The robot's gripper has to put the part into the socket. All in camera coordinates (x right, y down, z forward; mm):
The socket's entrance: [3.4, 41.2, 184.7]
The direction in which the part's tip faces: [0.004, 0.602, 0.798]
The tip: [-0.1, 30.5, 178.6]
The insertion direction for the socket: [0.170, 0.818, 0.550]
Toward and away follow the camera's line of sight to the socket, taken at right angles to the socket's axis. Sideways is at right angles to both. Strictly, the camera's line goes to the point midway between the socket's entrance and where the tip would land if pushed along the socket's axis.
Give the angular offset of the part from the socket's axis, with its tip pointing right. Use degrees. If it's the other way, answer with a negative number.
-6

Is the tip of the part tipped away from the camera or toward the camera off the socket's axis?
Away

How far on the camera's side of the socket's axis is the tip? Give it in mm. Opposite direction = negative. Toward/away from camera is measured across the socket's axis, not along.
-1.1

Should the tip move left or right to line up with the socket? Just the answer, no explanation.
Right
